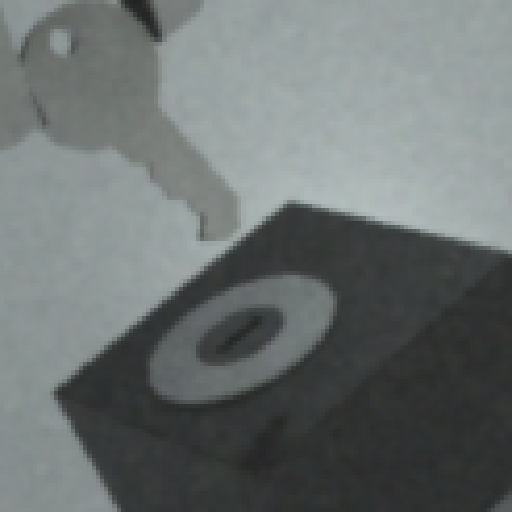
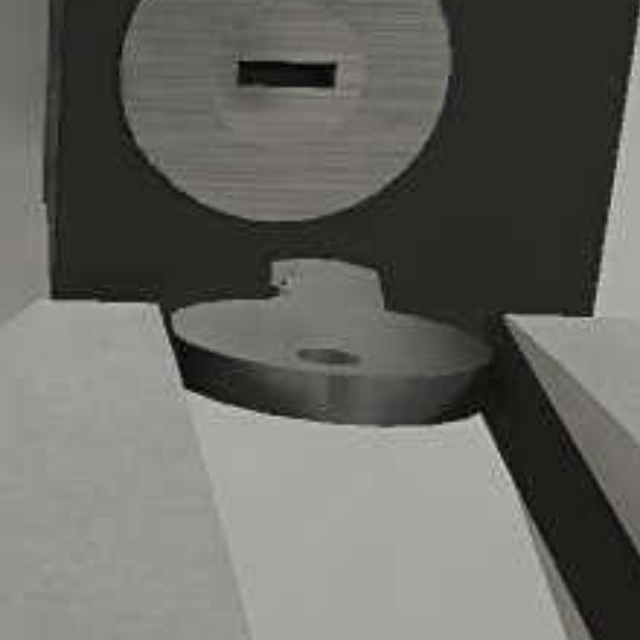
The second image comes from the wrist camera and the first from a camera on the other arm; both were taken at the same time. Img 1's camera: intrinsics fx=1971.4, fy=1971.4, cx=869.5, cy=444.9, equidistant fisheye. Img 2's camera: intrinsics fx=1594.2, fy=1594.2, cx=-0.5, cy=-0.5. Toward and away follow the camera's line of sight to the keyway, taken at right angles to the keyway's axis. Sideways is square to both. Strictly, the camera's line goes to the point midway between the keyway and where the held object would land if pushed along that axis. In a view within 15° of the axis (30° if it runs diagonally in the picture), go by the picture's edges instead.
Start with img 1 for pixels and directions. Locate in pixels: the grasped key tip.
(231, 235)
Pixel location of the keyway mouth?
(239, 335)
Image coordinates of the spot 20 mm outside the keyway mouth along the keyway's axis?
(186, 223)
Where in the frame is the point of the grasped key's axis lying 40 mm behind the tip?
(42, 21)
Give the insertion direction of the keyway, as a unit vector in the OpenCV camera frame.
[0.21, 0.76, 0.61]
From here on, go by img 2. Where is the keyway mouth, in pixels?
(286, 74)
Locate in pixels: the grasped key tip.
(321, 270)
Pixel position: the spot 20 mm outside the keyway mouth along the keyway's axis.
(325, 160)
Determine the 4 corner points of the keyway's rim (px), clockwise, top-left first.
(238, 60), (337, 63), (334, 88), (236, 85)
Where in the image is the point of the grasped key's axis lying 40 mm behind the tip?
(327, 397)
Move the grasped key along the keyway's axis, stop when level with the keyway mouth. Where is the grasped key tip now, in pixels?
(285, 175)
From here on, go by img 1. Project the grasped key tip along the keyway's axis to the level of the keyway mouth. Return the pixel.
(283, 345)
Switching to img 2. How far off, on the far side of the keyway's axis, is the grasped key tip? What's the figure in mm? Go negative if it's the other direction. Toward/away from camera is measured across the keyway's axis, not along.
+9.4
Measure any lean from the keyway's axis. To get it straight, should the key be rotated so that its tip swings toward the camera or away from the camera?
Toward the camera
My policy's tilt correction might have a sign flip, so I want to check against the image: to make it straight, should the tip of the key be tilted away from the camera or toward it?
The tip should be tilted toward the camera.
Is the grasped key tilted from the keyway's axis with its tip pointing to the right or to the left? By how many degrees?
right, 3°
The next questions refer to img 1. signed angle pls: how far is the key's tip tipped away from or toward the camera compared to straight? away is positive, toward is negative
-10°
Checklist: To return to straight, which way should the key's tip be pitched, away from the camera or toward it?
The tip should be pitched 10° away from the camera.
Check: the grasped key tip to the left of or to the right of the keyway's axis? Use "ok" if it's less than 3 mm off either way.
right
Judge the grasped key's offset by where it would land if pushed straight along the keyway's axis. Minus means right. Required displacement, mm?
5.1 mm
